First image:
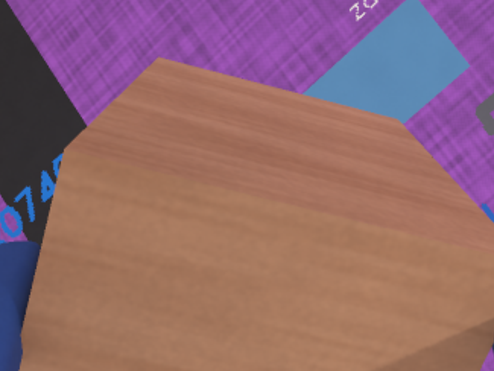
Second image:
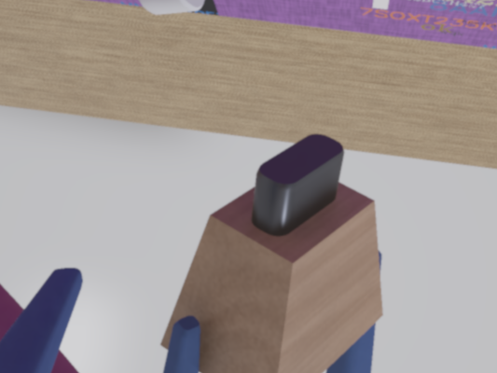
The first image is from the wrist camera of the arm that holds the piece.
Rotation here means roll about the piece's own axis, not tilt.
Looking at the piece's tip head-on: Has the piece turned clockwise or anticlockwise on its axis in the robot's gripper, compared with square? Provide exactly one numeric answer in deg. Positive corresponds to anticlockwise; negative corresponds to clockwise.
16
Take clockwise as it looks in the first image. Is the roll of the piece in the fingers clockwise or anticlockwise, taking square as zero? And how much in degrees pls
clockwise, 16°
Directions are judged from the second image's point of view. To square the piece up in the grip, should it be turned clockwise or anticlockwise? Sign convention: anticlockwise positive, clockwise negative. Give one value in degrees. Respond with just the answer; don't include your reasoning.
-16
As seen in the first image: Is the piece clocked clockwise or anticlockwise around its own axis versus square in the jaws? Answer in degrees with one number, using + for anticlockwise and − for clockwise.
-16
